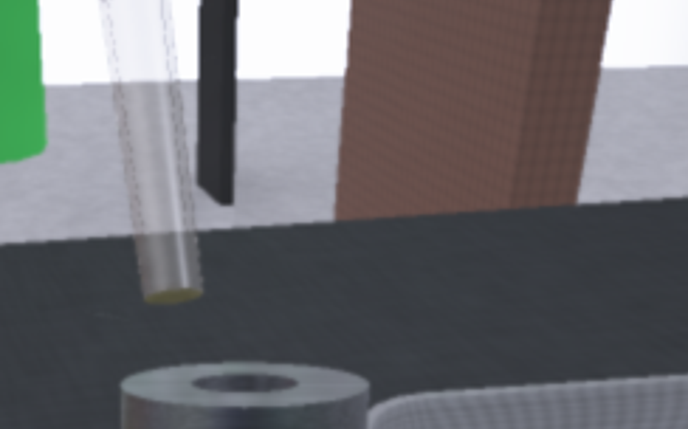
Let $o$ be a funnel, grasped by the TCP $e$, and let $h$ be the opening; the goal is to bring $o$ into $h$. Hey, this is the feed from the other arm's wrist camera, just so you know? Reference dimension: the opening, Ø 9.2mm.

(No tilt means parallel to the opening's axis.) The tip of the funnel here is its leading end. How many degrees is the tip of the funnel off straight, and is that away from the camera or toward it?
19°, toward the camera
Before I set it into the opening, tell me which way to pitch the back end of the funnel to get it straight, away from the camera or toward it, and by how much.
Toward the camera by 19°
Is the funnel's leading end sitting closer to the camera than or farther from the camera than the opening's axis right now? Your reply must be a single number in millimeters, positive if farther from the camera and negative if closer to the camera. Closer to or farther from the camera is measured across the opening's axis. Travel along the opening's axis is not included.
10.8
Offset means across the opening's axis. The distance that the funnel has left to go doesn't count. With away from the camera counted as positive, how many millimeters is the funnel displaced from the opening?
10.8 mm
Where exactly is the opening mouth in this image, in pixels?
(244, 382)
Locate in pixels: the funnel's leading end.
(173, 296)
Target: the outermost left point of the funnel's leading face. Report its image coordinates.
(144, 300)
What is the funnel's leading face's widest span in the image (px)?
59 px
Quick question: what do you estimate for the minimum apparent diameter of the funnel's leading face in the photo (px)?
14 px
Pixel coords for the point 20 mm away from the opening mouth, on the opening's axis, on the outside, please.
(244, 133)
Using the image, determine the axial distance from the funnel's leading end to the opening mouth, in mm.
6.1 mm
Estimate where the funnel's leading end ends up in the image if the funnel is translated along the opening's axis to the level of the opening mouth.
(174, 362)
